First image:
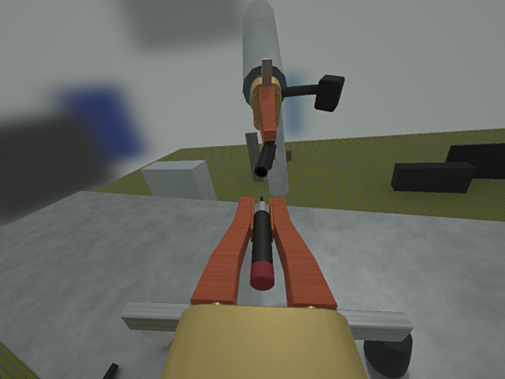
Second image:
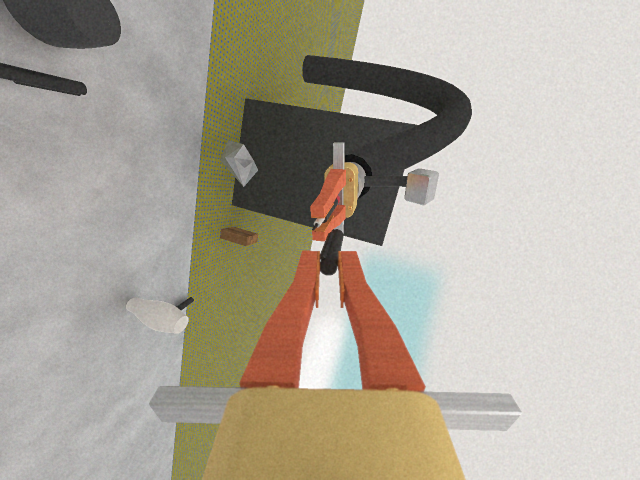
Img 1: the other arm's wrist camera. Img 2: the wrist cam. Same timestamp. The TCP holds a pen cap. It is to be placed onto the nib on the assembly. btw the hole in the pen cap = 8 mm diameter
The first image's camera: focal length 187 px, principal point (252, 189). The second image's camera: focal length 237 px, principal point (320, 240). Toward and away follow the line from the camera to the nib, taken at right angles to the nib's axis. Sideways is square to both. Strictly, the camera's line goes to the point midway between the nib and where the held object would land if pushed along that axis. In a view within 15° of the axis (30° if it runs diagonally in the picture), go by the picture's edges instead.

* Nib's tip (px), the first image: (261, 197)
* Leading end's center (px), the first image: (260, 172)
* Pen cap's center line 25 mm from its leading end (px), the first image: (265, 156)
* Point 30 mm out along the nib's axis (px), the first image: (261, 180)
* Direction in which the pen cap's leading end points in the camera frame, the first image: [-0.20, 0.62, -0.76]
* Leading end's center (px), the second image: (336, 235)
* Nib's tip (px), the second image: (313, 229)
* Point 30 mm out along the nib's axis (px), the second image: (300, 247)
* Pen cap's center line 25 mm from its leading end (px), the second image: (333, 246)
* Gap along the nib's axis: 4 mm
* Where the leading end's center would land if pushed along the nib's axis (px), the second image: (337, 233)
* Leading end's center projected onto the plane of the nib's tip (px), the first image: (260, 174)

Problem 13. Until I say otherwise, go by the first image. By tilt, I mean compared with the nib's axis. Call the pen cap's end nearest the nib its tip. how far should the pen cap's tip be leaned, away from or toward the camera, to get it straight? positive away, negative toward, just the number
-8°

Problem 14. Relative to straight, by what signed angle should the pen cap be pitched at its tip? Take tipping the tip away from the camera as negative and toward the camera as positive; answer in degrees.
+8°

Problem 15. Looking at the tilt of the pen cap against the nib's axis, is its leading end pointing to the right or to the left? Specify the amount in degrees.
9 degrees left

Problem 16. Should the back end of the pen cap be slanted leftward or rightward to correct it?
It should be slanted leftward.

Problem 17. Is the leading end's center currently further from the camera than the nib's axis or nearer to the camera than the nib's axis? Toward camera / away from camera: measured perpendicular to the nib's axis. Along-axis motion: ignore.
Nearer

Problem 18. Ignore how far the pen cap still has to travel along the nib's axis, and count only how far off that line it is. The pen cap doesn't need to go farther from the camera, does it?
Yes, it does.
